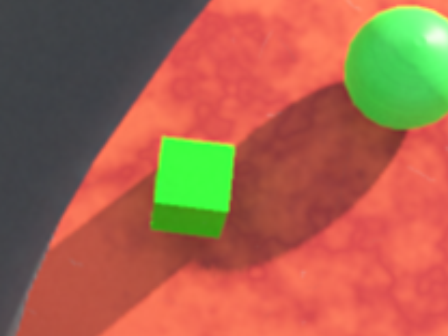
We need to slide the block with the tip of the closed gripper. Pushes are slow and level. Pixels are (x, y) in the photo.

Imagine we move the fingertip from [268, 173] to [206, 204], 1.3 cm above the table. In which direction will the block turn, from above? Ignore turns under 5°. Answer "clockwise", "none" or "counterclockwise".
clockwise
